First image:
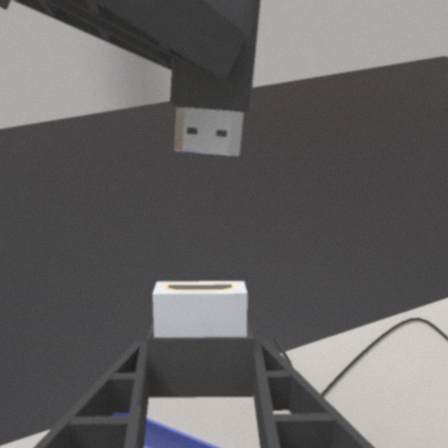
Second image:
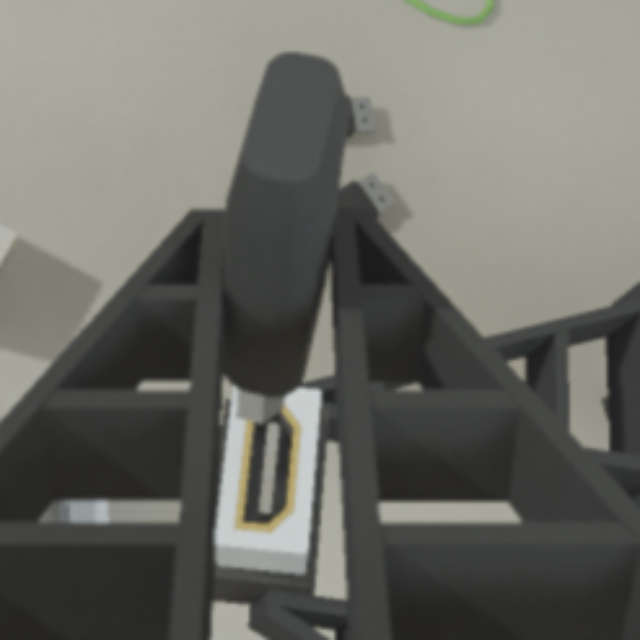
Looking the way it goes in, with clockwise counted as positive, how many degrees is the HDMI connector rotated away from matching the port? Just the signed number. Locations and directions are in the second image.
+7
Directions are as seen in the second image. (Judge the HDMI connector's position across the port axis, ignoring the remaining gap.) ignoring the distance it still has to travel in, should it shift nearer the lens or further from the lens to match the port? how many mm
nearer the lens, 1.6 mm
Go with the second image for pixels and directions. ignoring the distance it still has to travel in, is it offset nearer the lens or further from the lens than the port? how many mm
further from the lens, 1.6 mm
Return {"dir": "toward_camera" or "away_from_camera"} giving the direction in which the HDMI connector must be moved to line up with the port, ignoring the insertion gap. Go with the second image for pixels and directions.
{"dir": "toward_camera"}
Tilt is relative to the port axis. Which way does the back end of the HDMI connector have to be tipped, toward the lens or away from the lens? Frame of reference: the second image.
Toward the lens
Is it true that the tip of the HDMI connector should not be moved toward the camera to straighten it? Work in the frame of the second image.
Yes
